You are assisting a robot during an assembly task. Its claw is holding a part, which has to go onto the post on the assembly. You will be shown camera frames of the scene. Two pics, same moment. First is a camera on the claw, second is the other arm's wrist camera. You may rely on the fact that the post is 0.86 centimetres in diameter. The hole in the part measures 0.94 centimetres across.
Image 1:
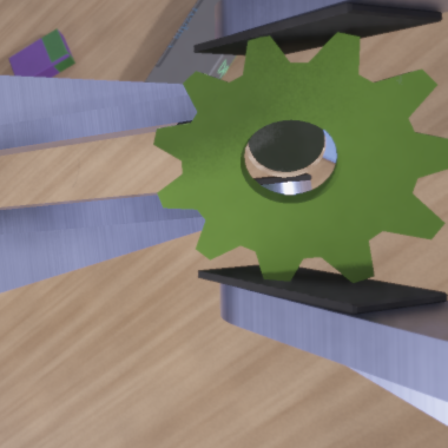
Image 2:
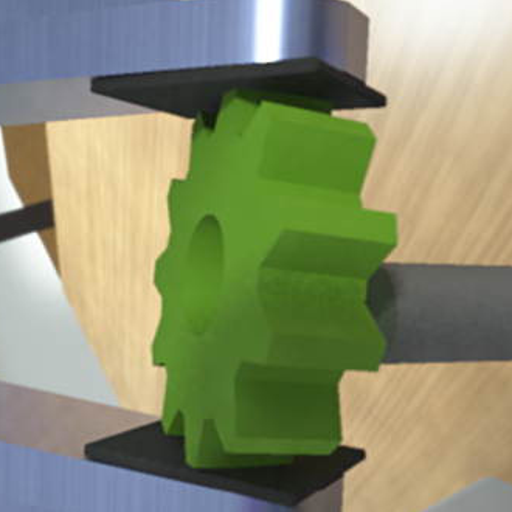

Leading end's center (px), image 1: (288, 156)
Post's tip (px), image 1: (285, 140)
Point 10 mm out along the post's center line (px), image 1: (286, 137)
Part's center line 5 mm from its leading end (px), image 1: (288, 159)
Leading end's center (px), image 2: (293, 285)
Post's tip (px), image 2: (369, 313)
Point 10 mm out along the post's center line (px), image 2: (257, 313)
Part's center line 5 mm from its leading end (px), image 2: (235, 279)
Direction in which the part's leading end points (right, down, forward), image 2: [0.93, 0.09, 0.36]
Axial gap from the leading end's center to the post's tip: 6.8 mm
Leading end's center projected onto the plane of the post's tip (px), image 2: (368, 286)
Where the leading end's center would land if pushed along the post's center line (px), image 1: (288, 156)
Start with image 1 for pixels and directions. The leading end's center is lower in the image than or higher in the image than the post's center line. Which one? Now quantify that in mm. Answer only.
2.2 mm lower
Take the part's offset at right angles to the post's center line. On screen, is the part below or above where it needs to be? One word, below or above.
below
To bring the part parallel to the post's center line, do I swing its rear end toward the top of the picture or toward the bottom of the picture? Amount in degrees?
5 degrees up
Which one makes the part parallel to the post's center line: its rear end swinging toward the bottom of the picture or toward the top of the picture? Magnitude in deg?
5 degrees up
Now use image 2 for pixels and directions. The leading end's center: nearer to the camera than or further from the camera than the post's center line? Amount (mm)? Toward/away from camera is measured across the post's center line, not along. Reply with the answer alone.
0.1 mm further
